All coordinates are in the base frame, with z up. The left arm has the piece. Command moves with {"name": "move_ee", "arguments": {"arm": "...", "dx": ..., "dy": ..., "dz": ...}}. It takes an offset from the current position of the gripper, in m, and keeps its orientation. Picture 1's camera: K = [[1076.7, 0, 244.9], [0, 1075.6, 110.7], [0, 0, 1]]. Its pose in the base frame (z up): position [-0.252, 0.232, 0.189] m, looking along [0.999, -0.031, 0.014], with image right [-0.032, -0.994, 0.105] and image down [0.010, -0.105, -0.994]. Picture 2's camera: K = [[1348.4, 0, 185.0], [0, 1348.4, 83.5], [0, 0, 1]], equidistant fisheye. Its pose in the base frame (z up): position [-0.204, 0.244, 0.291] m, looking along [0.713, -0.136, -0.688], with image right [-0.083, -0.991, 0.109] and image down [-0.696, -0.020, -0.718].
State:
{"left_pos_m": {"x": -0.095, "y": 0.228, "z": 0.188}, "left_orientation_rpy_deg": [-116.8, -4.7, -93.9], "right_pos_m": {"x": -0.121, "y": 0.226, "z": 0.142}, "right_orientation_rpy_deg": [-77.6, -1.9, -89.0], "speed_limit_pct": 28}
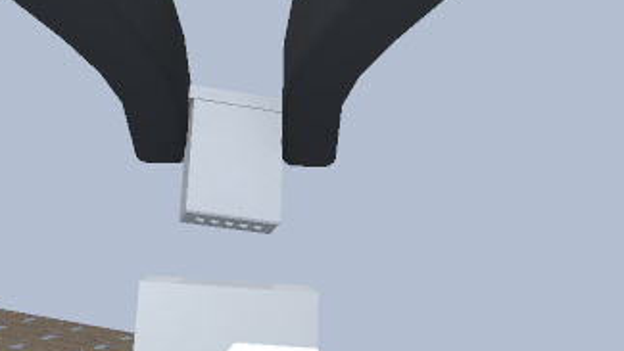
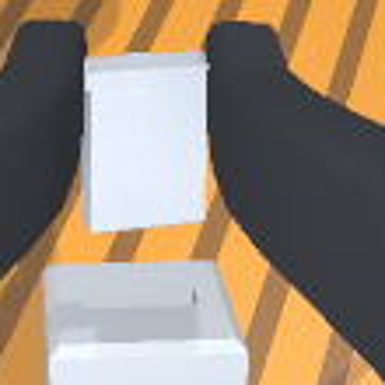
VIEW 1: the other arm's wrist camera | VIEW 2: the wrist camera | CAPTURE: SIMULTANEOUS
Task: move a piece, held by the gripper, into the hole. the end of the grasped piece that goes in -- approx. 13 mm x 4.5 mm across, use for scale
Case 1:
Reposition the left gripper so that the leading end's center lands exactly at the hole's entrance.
{"name": "move_ee", "arguments": {"arm": "left", "dx": -0.003, "dy": 0.000, "dz": -0.011}}
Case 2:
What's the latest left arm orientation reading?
[-116.8, -4.7, -93.9]
